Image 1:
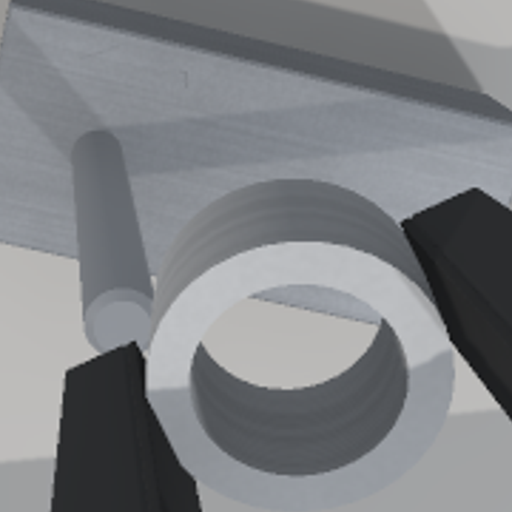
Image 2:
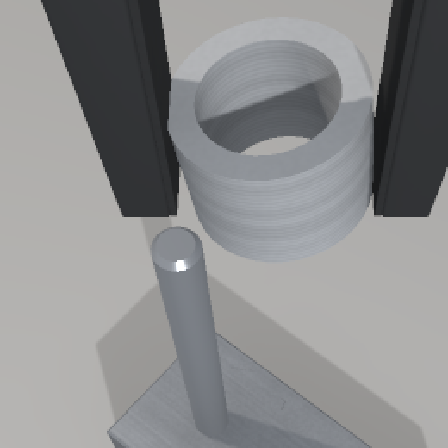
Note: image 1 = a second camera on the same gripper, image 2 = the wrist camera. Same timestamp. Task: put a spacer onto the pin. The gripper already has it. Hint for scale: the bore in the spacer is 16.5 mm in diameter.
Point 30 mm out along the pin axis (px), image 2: (140,73)
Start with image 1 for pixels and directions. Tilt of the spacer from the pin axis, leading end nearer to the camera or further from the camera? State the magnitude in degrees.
0 deg
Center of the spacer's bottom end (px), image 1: (287,305)
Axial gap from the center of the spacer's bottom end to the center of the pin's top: 11.8 mm
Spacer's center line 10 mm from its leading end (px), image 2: (272,128)
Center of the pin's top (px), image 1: (122,327)
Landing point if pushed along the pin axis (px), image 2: (282,242)
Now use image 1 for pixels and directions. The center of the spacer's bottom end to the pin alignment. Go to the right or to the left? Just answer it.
Left
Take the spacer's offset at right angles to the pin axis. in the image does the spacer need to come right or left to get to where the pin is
left
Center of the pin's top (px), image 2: (175,244)
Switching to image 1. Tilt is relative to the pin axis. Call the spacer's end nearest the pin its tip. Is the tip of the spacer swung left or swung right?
It's swung right.
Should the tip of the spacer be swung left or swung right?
It should be swung left.
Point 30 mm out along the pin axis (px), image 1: (144,479)
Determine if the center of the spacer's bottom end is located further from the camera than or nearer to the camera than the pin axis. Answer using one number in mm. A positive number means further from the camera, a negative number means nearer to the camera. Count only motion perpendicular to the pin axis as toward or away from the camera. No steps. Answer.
-2.5
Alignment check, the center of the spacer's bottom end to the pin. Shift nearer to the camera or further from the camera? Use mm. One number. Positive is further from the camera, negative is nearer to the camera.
2.5
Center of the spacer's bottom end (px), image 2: (282,187)
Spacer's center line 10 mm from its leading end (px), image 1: (293,355)
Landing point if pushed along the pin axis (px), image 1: (265,259)
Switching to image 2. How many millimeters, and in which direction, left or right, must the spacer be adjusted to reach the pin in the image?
15.2 mm, left
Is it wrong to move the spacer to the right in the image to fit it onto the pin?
Yes
